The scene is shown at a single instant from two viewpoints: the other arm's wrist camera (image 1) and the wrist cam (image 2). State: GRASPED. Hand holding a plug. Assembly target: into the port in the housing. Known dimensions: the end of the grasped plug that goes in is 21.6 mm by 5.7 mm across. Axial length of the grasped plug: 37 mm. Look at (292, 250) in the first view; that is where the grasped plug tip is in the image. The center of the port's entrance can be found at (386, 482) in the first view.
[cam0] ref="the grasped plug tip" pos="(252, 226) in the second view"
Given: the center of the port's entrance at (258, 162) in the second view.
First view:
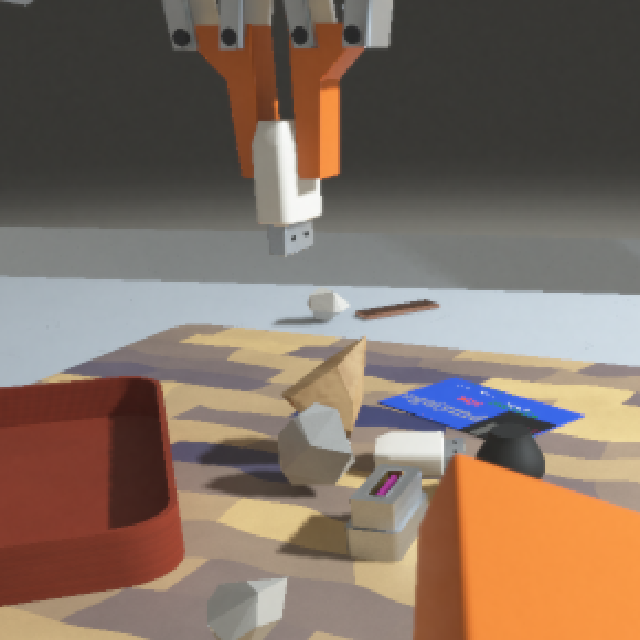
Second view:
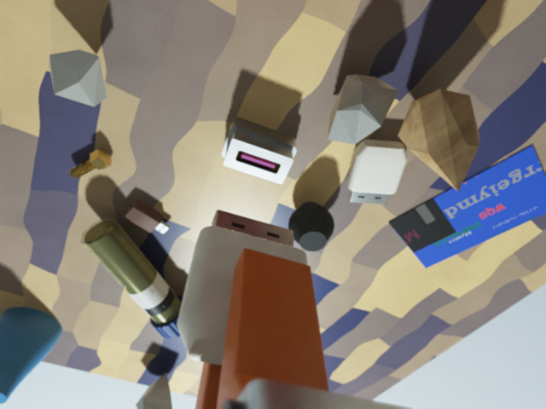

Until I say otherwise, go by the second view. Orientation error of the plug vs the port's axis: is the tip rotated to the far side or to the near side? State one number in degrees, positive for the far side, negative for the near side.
-1.0
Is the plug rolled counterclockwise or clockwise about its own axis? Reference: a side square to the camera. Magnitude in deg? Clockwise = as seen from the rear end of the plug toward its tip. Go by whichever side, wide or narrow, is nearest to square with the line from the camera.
clockwise, 16.7°
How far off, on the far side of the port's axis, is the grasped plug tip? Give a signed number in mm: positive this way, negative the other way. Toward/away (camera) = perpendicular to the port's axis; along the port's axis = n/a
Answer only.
-26
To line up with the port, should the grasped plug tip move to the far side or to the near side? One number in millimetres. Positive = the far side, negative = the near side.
26
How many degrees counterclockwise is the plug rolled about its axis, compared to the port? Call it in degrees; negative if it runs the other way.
0.0
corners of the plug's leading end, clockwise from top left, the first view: (268, 255), (297, 244), (314, 245), (286, 256)
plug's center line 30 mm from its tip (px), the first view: (286, 145)
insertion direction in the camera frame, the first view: [0.01, 0.90, 0.44]
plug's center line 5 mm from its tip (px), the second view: (252, 239)
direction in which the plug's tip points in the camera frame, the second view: [-0.01, -0.62, 0.78]
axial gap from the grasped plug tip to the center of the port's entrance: 79 mm
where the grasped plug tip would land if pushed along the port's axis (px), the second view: (262, 112)
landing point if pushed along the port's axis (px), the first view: (310, 483)
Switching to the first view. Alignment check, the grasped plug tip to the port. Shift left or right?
right
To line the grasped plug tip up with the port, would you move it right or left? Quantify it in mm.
right, 26 mm
